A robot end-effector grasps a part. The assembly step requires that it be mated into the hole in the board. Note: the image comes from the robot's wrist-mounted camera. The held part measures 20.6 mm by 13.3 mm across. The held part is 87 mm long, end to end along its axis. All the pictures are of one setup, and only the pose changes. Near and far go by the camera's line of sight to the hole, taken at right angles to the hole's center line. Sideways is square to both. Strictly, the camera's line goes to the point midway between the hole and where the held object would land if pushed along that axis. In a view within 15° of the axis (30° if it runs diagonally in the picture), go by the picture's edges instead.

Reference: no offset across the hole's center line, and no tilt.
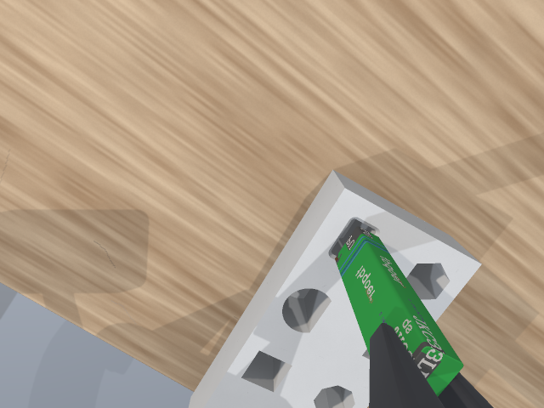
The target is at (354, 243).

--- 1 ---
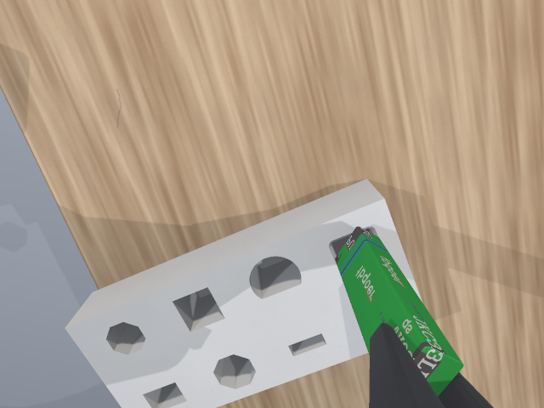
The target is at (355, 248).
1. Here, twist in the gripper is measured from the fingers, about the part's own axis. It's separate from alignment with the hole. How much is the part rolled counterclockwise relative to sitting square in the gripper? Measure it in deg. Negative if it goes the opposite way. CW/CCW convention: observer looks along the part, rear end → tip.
0
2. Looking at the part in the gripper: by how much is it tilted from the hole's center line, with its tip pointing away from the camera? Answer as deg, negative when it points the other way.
0
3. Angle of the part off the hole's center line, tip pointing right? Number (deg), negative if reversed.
0
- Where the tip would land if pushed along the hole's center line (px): (352, 240)
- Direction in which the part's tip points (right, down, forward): [-0.01, -0.32, 0.95]

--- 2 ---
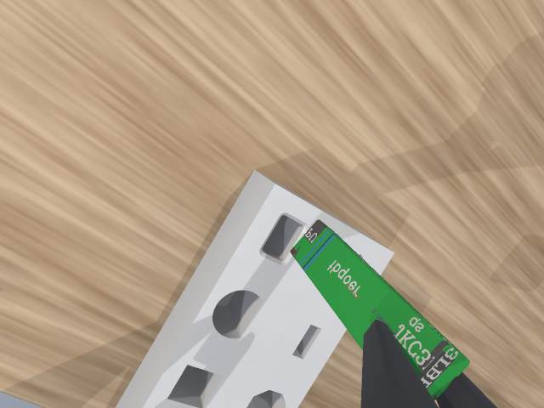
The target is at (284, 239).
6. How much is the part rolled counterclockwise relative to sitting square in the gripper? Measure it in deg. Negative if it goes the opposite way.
-12
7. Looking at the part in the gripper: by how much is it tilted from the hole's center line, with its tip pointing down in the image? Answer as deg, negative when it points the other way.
-6
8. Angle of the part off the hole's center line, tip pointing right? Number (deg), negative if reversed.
0
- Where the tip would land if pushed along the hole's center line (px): (301, 232)
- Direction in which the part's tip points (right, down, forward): [-0.30, -0.36, 0.88]

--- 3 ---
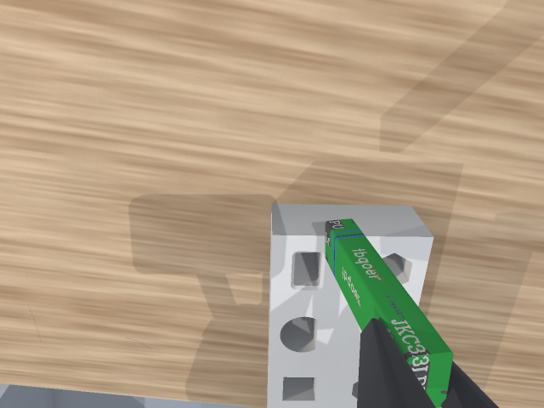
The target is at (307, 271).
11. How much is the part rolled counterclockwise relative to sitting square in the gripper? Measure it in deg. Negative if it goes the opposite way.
+32
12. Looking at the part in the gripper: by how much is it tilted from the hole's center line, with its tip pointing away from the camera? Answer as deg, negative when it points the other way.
+1
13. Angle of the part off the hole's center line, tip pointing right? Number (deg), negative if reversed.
-7
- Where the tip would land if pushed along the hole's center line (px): (334, 226)
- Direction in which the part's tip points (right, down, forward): [-0.13, -0.38, 0.92]

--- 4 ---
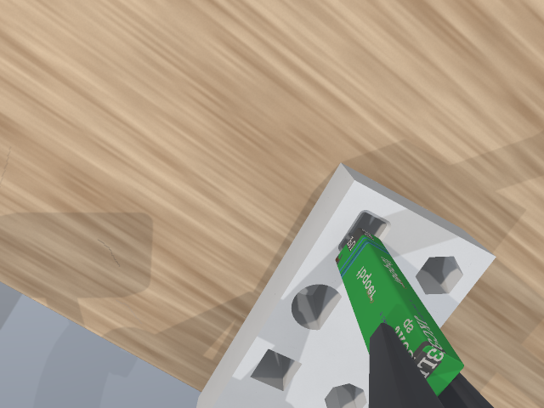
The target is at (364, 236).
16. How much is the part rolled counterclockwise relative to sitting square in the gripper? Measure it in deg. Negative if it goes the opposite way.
-2
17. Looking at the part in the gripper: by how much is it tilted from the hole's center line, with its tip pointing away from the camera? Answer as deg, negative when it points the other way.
+1
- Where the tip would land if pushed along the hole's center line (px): (356, 247)
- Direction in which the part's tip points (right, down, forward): [-0.01, -0.31, 0.95]

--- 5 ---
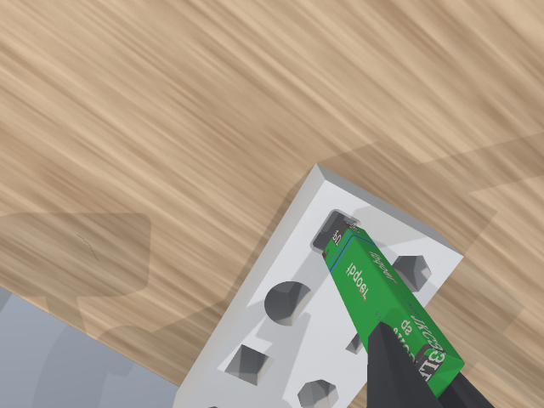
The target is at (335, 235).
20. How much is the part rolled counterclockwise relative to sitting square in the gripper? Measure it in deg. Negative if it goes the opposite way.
+2
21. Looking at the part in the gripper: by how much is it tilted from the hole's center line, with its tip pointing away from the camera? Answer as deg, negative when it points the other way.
-4
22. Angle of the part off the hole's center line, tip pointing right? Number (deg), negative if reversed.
-3
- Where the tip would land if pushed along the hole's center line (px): (340, 236)
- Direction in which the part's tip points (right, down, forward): [-0.10, -0.36, 0.93]

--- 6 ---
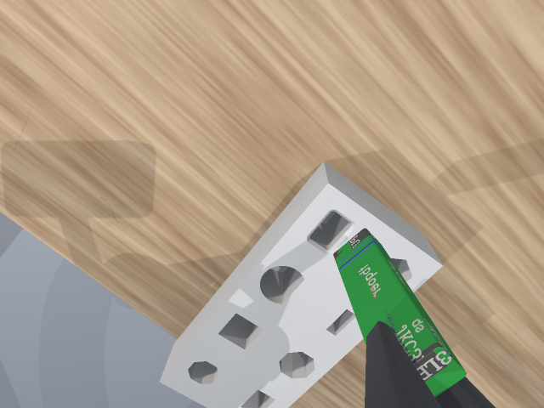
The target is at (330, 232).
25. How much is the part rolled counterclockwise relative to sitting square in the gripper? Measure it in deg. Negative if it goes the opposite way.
-17
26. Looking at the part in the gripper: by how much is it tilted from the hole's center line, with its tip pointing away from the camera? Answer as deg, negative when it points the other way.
+5
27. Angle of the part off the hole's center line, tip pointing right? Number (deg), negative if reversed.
-5
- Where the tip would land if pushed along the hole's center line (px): (350, 223)
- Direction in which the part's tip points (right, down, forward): [-0.01, -0.31, 0.95]

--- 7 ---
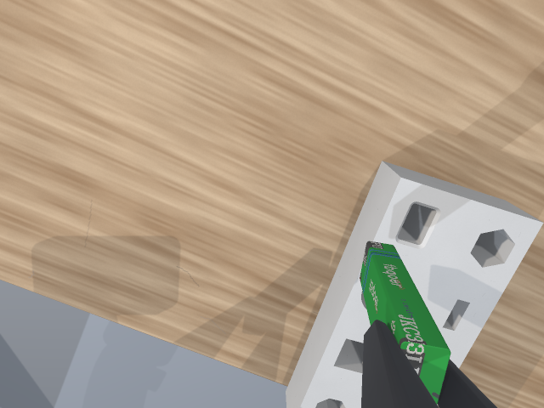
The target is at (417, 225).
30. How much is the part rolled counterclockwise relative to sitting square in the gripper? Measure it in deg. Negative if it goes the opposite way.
+22
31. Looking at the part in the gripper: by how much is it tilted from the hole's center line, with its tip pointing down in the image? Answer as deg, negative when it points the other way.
+6
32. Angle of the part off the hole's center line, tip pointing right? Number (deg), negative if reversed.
+7
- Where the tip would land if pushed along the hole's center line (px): (365, 242)
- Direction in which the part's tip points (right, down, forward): [0.12, -0.23, 0.97]
